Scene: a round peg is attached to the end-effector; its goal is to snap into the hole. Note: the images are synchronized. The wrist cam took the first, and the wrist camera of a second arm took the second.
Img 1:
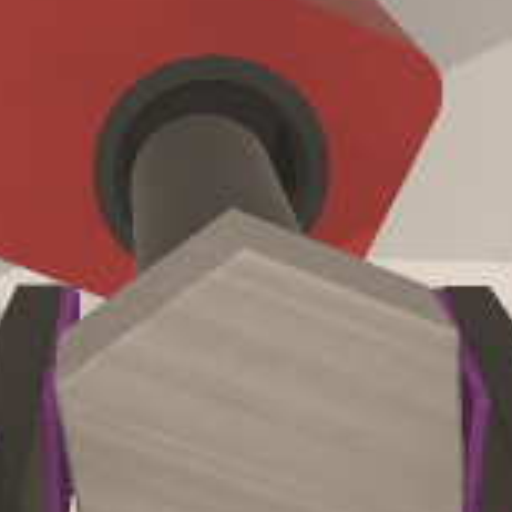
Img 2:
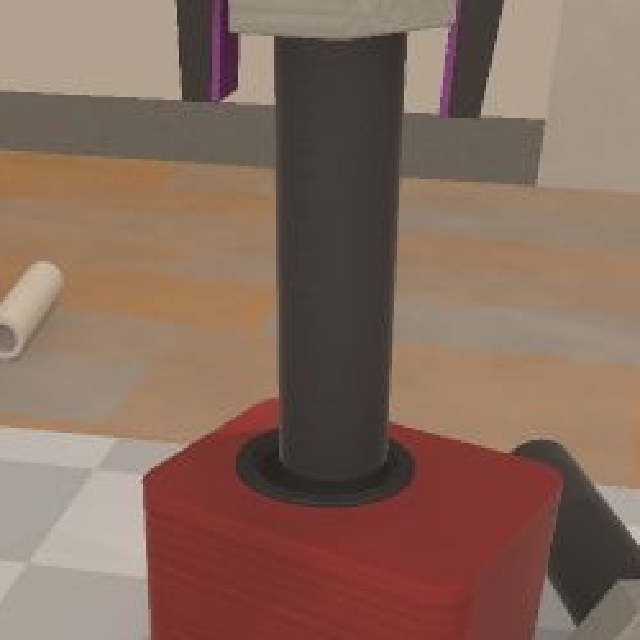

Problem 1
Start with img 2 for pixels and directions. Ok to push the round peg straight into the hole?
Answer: Yes. It's lined up and straight, so push it straight in.
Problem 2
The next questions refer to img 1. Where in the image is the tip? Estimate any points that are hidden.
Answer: (202, 184)
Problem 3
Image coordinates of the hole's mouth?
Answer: (211, 176)
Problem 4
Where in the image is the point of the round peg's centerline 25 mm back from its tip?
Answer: (213, 233)
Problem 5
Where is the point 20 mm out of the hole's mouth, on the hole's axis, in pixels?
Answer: (217, 217)
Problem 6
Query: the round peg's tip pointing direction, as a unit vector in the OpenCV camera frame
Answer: [-0.05, -0.38, 0.92]
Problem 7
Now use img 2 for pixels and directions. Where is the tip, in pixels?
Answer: (332, 454)
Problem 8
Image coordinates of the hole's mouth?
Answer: (324, 459)
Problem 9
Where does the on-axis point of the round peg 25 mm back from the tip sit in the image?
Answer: (334, 339)
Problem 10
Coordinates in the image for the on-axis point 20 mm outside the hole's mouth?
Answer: (329, 368)
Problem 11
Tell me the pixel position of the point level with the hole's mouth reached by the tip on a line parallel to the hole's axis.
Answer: (332, 458)
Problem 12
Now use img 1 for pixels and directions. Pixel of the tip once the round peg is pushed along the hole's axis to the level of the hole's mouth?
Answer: (202, 182)
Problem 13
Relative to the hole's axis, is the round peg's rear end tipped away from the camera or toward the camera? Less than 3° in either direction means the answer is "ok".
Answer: ok
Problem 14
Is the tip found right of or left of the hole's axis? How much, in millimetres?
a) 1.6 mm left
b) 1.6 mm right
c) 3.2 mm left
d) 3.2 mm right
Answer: a
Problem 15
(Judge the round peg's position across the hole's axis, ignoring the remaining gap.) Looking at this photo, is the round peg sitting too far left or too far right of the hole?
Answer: It's sitting too far left.
